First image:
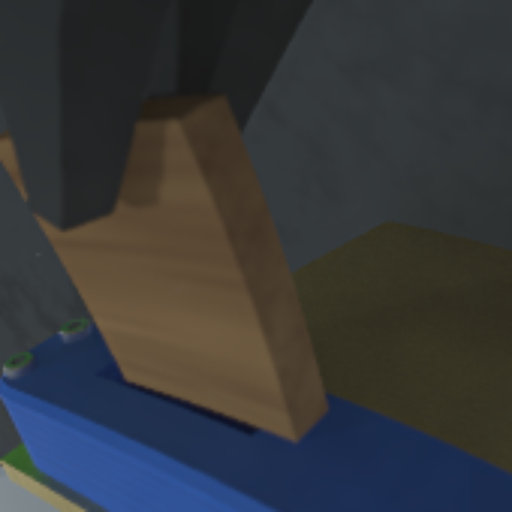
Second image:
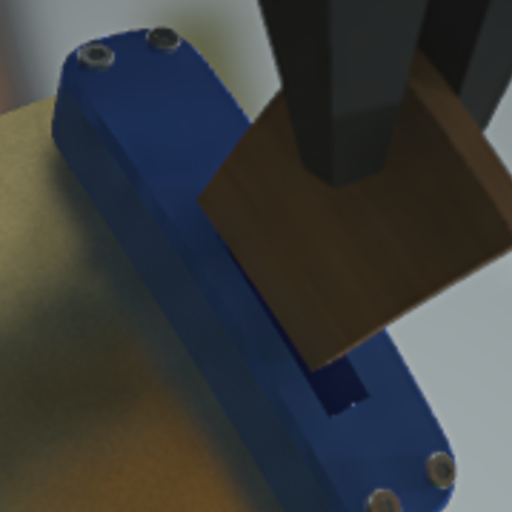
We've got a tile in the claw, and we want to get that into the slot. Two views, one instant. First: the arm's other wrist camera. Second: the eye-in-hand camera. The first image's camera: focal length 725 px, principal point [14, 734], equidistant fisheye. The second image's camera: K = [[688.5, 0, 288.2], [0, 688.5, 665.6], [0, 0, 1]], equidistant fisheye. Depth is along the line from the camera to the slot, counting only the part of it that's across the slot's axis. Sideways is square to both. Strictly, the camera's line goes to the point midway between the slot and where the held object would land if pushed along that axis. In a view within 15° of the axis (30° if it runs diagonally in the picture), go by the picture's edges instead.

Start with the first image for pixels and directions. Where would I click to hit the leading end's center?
[219, 392]
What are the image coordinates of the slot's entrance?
[184, 386]
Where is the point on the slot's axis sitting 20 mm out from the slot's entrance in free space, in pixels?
[137, 242]
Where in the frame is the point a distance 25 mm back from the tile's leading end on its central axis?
[140, 211]
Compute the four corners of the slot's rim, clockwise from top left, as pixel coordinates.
[93, 374], [132, 349], [292, 405], [250, 436]
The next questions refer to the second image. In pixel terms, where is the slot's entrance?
[294, 313]
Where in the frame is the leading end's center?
[269, 276]
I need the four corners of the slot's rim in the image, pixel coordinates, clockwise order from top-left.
[214, 233], [259, 216], [370, 396], [329, 419]
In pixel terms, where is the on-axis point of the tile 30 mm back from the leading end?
[410, 148]
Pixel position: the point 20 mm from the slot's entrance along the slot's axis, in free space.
[367, 247]
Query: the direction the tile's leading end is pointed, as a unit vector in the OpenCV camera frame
[-0.47, -0.01, 0.88]
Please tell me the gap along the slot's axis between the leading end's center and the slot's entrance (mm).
0.5 mm
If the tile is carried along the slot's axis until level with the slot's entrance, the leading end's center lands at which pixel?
[268, 278]
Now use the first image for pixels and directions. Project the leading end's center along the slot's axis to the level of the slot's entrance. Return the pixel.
[220, 396]
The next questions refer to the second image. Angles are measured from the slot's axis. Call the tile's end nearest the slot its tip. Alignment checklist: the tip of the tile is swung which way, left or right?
left
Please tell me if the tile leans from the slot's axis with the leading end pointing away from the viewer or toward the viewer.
toward
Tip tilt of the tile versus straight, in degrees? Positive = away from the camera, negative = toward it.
-7.1°
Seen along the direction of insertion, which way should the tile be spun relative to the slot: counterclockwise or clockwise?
It should be spun clockwise.
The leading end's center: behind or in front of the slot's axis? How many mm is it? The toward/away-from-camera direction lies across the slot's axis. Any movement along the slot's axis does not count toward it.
behind, 1.4 mm
